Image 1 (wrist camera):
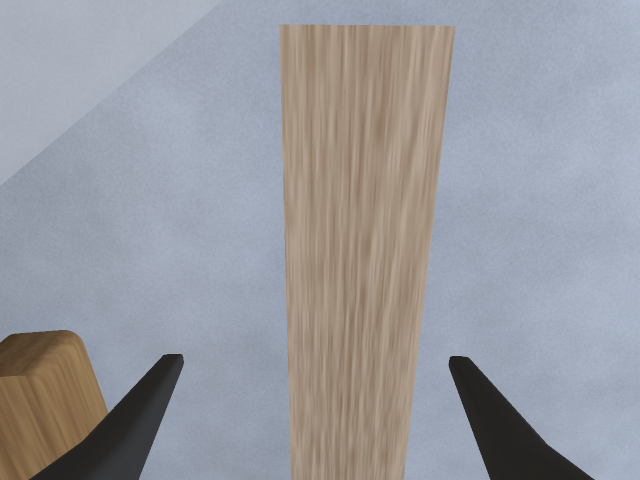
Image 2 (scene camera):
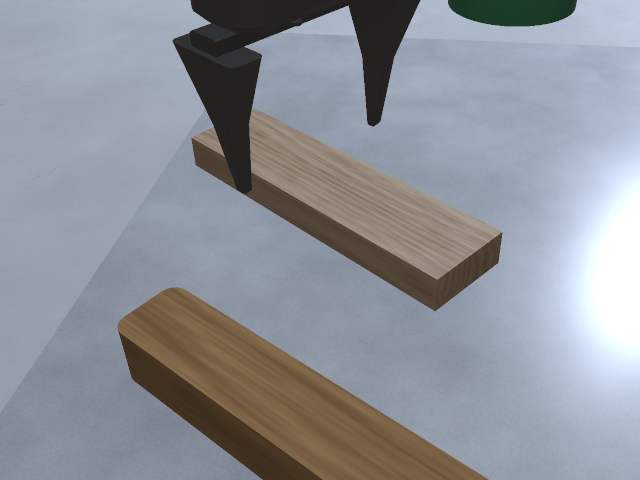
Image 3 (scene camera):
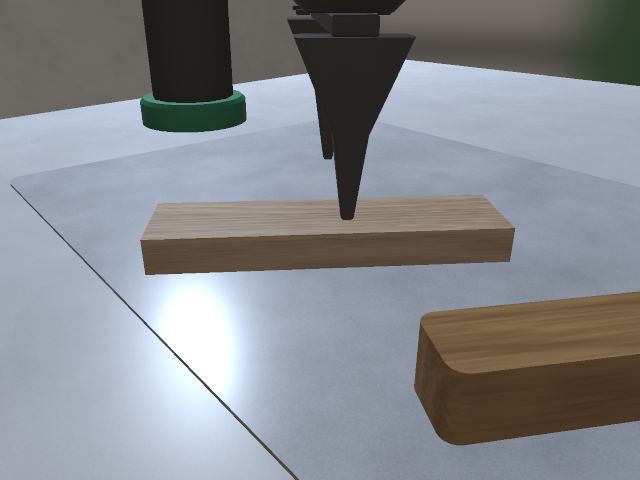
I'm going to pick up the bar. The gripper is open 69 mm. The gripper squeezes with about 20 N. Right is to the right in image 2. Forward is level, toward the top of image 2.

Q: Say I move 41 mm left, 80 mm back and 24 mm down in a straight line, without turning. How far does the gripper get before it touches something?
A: About 48 mm
